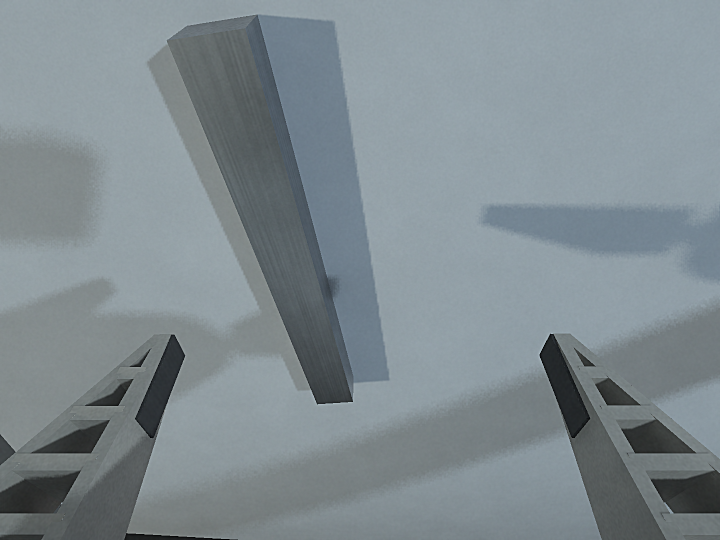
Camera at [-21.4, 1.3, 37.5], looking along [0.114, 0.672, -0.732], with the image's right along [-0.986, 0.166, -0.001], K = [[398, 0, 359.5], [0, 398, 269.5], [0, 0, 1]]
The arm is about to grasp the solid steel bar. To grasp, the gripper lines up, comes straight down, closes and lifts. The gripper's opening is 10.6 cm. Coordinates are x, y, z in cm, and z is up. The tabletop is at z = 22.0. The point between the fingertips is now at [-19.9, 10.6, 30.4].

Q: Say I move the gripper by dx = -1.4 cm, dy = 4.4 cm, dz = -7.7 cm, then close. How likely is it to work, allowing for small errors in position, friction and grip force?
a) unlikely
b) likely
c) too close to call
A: a
